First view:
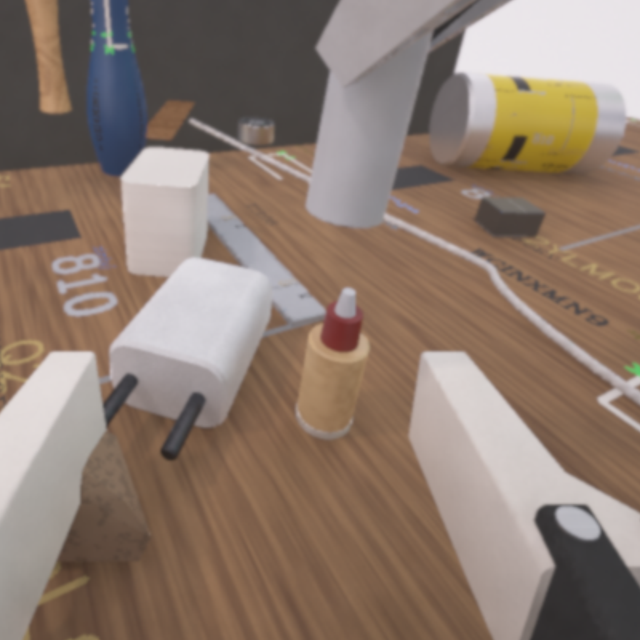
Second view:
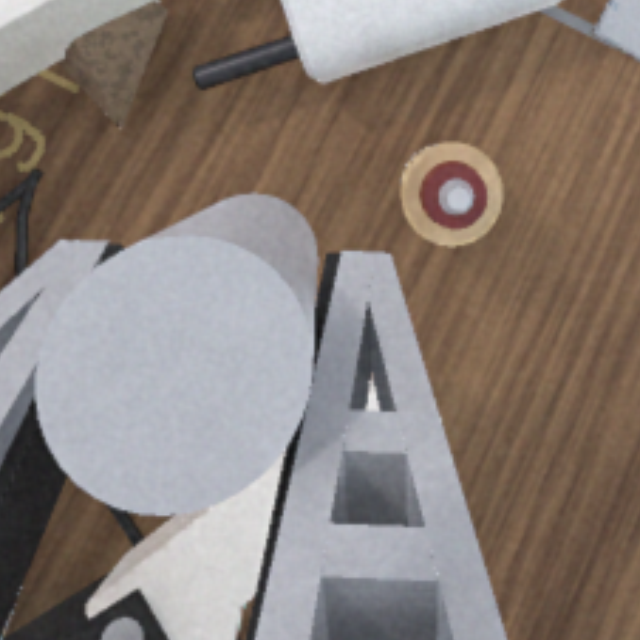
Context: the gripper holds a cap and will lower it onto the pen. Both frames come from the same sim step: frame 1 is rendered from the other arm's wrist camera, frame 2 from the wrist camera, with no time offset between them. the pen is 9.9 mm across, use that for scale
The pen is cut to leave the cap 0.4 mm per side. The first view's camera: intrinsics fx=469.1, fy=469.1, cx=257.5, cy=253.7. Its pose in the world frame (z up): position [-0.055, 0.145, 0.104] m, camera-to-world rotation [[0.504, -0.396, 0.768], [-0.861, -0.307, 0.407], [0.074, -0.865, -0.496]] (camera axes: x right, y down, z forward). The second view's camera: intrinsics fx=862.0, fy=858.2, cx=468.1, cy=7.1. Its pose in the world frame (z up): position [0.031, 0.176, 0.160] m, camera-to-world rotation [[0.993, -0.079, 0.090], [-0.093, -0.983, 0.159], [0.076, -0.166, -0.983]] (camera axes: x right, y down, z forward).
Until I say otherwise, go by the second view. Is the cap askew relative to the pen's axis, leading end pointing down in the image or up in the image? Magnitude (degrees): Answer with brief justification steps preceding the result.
Leading end at (250,261)
30 mm back along its center line: (211,321)
If it were straight, that would be at (167,320)
The difference has a component of 1.7 px down in the image
At about 16.55 px/mm, that's 1.7 / 16.55 = 0.1 mm
Its rear end leans asin(0.1 / 30) = 0° that way
Final answer: 0°

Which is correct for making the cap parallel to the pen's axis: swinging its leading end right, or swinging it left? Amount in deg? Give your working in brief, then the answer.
Leading end at (250,261)
30 mm back along its center line: (211,321)
If it were straight, that would be at (167,320)
The difference has a component of 43.0 px right
At about 16.19 px/mm, that's 43.0 / 16.19 = 2.7 mm
Its rear end leans asin(2.7 / 30) = 5° that way, so its leading end points left
Final answer: Right, 5°

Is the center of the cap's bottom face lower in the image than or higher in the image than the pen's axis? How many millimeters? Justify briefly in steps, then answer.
Leading end at (250,261), pen at (458,199)
Gap along the axis ≈ 29.3 mm
Pushed straight on, it lands at (289,233)
Its miss has a component of 33.5 px down in the image
Scale that way ≈ 7.75 px/mm
Offset = 33.5 / 7.75 = 4.3 mm
Final answer: Lower, 4.3 mm
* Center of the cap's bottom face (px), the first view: (343,213)
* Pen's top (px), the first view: (349,291)
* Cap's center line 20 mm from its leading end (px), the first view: (371,88)
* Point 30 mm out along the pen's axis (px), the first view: (373,171)
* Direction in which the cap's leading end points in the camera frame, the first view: [-0.13, 0.89, 0.43]
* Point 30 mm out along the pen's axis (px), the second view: (478,215)
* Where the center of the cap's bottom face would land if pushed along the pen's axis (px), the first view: (319,347)
